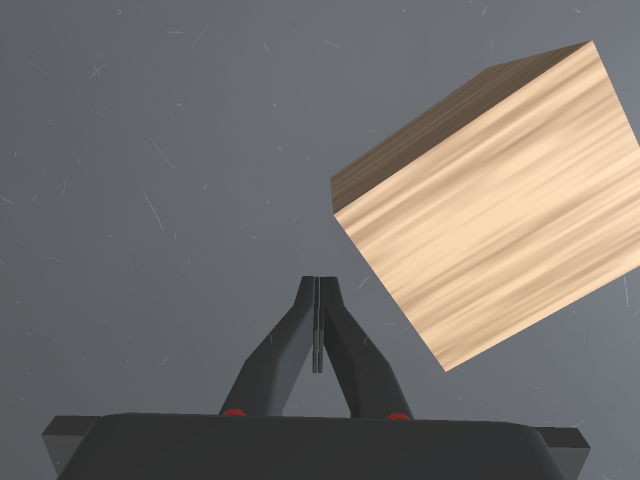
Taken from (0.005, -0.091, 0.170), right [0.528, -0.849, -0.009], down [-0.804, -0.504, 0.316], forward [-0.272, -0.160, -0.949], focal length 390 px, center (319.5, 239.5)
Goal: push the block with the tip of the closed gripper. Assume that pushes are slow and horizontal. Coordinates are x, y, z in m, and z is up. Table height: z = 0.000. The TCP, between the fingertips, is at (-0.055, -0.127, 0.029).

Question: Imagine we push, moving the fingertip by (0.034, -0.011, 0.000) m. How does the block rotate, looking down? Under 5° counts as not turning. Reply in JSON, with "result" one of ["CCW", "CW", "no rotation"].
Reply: {"result": "no rotation"}

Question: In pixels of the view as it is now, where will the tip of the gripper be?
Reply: (392, 240)
